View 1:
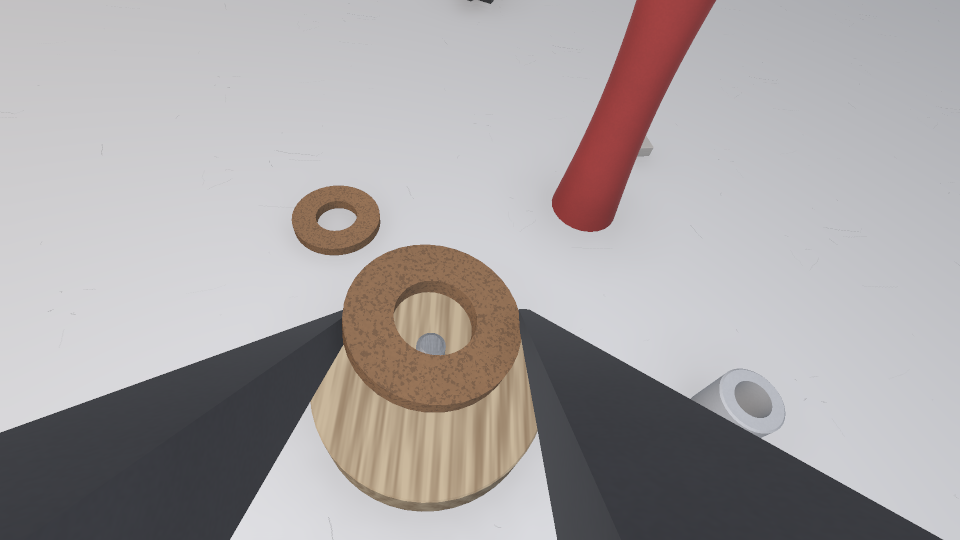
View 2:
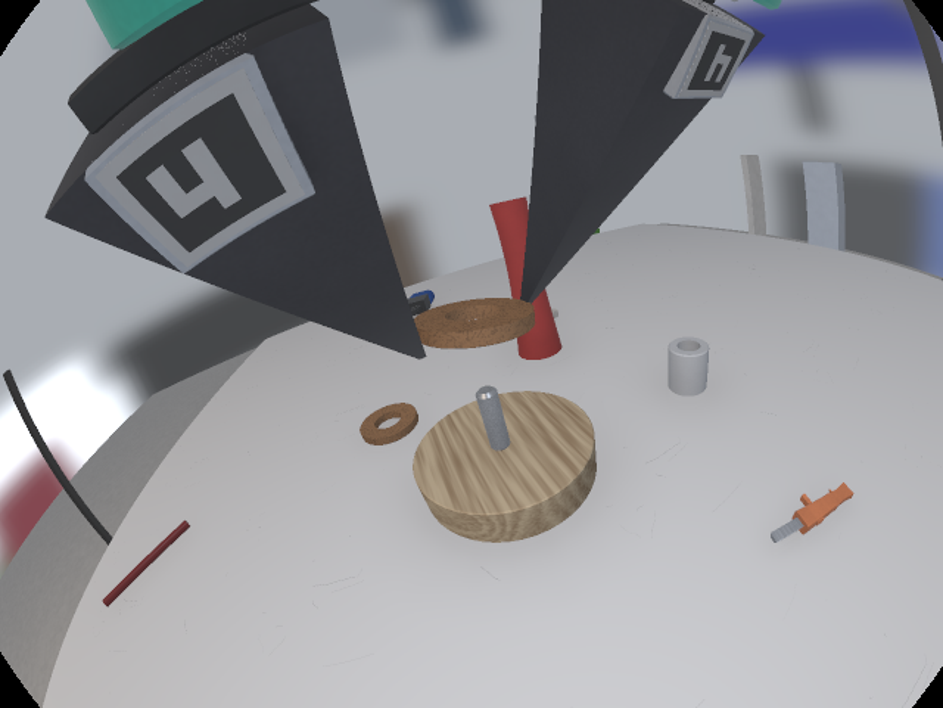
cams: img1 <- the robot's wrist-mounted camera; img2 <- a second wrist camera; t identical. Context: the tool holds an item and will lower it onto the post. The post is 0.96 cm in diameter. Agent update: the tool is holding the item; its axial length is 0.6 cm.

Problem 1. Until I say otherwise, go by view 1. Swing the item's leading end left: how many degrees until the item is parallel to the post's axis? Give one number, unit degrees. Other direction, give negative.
-8
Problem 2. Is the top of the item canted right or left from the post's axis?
Right
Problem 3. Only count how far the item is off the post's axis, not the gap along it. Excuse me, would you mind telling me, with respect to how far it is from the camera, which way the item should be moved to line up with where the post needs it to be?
Farther from the camera
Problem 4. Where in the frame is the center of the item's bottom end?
[432, 326]
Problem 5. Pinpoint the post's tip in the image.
[431, 343]
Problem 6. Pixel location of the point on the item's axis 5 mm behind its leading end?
[435, 317]
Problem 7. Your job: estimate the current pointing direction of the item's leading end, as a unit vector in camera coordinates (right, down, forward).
[-0.25, 0.56, 0.79]
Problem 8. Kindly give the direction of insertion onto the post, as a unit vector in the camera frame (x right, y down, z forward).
[-0.12, 0.58, 0.81]
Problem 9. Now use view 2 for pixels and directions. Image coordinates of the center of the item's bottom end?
[474, 327]
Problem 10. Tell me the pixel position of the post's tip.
[485, 389]
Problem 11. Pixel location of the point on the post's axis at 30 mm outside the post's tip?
[467, 324]
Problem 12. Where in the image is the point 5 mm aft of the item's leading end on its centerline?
[473, 313]
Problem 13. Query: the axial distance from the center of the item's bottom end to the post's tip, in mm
31.9 mm
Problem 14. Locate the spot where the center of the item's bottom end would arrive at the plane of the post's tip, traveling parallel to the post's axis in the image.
[494, 400]
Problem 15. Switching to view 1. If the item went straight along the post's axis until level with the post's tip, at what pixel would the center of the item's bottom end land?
[428, 376]
